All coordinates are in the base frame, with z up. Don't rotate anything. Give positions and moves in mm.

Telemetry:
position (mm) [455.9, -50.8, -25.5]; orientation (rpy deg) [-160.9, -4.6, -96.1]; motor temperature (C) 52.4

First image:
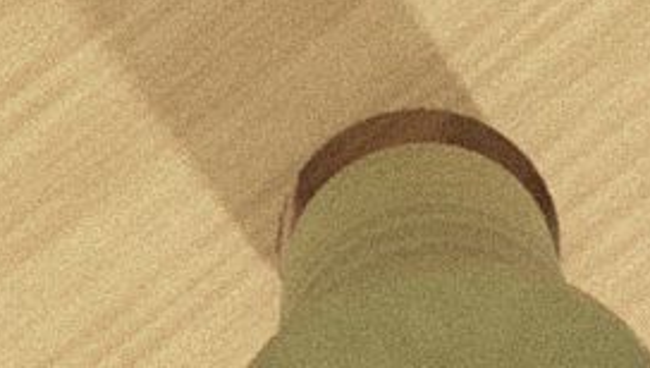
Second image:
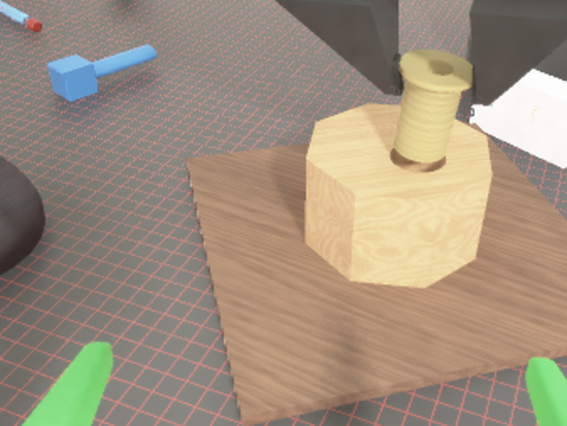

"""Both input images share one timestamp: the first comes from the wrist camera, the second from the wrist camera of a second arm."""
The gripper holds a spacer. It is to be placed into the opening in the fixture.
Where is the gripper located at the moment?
[455.9, -50.8, -25.5]
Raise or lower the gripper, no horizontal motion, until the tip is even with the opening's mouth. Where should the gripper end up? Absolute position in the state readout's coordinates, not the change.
[455.9, -50.8, -30.4]
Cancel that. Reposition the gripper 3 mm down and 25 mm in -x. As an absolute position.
[430.9, -50.8, -28.5]
